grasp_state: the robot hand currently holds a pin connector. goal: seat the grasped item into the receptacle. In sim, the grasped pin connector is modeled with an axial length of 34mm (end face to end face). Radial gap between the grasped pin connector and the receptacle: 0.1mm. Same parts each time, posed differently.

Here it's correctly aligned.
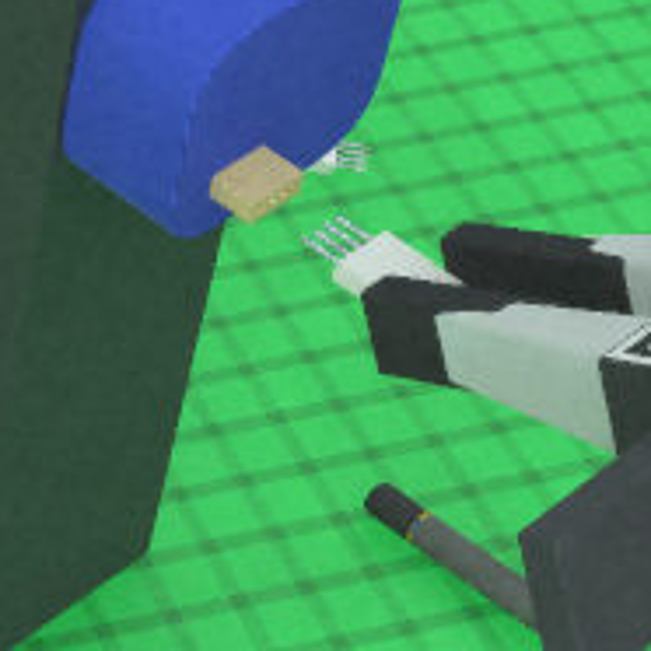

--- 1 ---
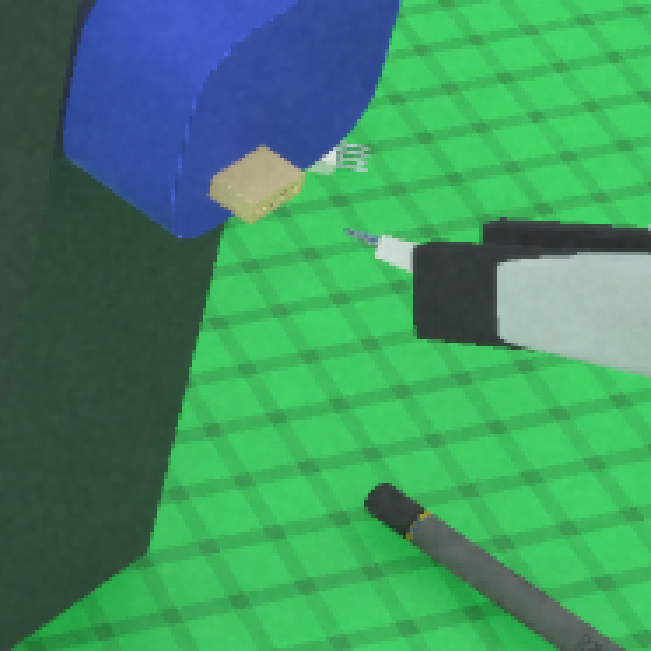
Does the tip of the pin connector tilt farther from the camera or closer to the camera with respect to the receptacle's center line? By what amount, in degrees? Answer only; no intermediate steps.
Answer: Farther, 15°
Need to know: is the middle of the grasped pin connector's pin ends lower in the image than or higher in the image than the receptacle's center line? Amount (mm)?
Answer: Higher, 2.6 mm
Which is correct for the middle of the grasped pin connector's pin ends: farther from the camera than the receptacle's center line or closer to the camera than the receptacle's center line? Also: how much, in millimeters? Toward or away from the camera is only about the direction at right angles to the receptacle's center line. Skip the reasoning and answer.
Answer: Farther, 5.8 mm
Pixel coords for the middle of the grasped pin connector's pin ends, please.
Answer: (360,234)

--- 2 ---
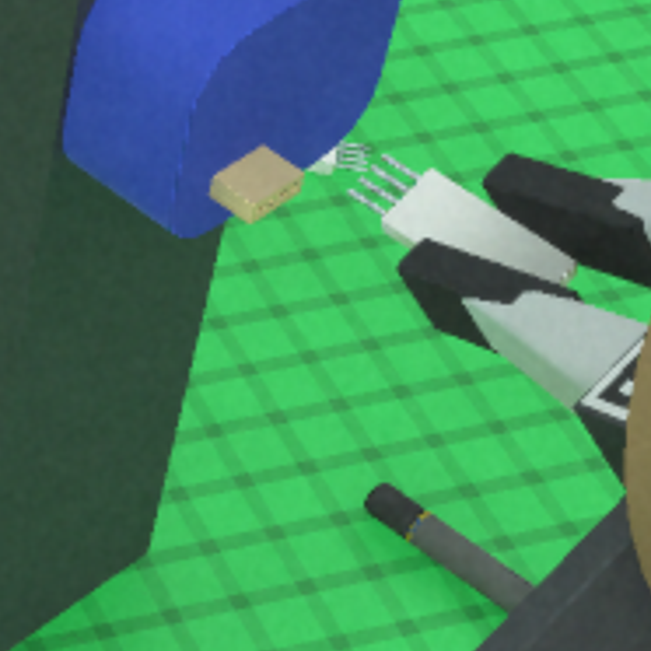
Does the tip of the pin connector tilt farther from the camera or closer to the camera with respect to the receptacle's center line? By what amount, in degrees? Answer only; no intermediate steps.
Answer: Closer, 1°
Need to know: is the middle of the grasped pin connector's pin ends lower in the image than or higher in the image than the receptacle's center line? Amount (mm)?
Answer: Higher, 10.6 mm
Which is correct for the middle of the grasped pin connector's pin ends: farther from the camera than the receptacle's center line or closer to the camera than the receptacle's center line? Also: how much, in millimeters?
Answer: Closer, 3.8 mm
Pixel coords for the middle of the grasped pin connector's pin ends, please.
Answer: (366,173)

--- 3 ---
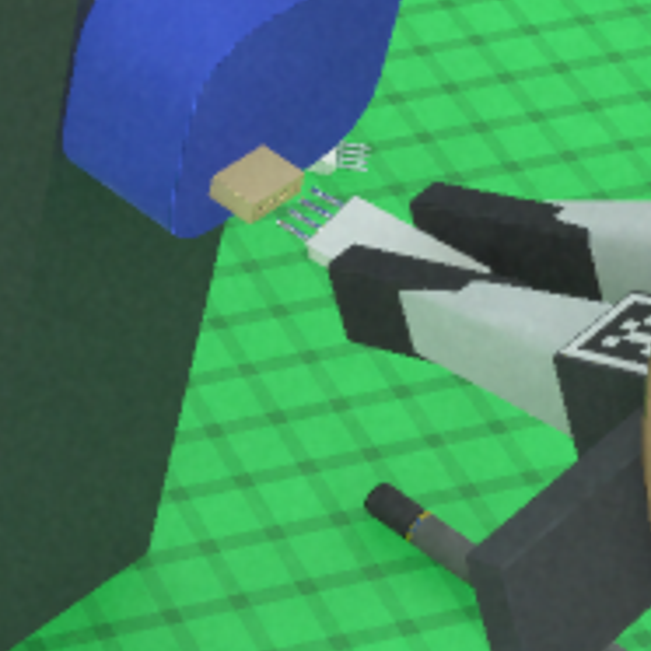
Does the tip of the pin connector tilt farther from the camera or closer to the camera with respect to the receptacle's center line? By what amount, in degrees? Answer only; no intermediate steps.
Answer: Farther, 10°
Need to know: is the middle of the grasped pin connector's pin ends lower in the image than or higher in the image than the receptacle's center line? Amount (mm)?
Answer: Higher, 0.6 mm
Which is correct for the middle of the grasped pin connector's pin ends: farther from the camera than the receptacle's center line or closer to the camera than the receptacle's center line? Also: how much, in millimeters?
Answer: Farther, 1.3 mm
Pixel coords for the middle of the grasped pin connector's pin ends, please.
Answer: (295,205)

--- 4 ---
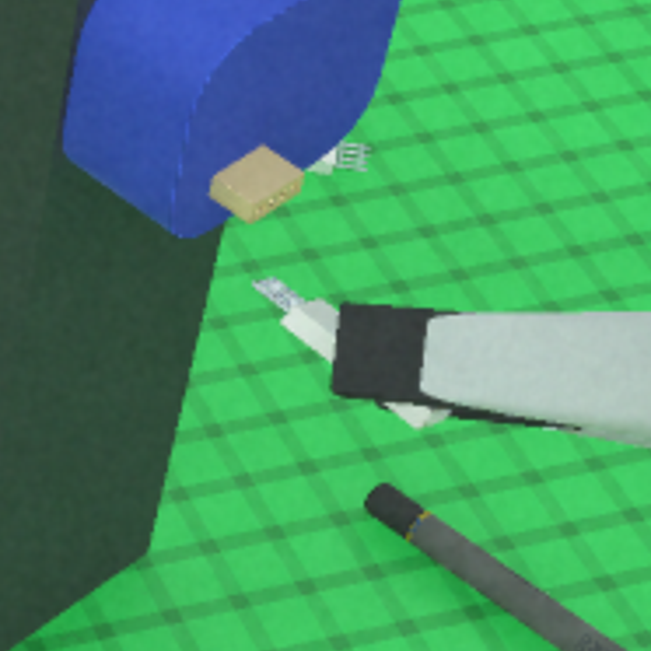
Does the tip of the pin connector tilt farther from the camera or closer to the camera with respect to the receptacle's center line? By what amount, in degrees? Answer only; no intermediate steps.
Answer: Closer, 8°
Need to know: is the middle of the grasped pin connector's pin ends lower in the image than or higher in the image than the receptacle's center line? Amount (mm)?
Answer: Lower, 11.6 mm
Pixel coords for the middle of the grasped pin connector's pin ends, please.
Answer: (262,281)

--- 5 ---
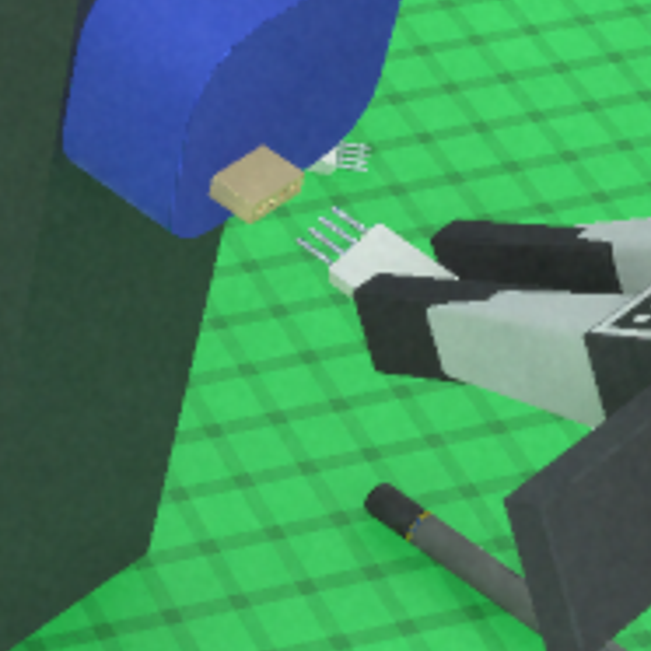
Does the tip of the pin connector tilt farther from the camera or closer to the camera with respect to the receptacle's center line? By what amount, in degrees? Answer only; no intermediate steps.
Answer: Closer, 1°
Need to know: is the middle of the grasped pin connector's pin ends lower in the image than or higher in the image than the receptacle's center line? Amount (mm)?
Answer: Higher, 0.1 mm
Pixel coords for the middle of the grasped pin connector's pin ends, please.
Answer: (315,224)

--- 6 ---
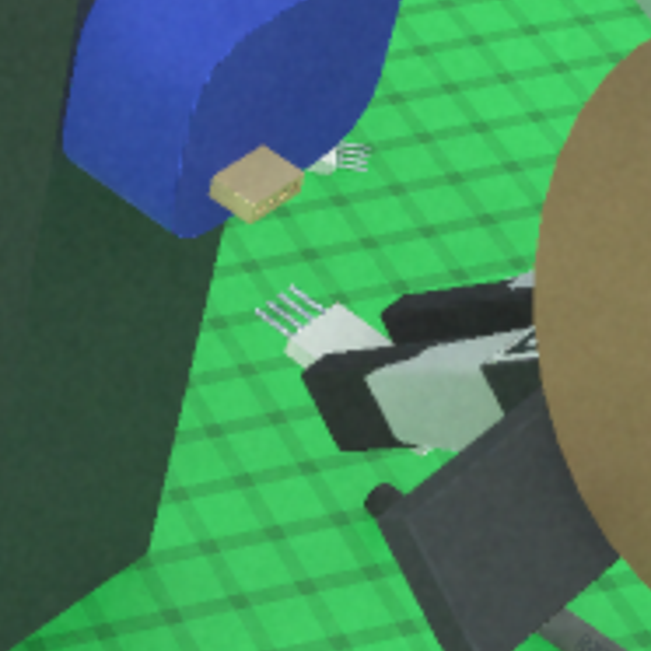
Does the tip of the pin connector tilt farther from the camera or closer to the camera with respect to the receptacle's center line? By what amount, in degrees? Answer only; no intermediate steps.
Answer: Closer, 2°
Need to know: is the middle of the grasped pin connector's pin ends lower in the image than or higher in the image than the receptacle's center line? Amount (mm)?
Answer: Lower, 12.9 mm
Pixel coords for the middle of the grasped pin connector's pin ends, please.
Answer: (273,299)
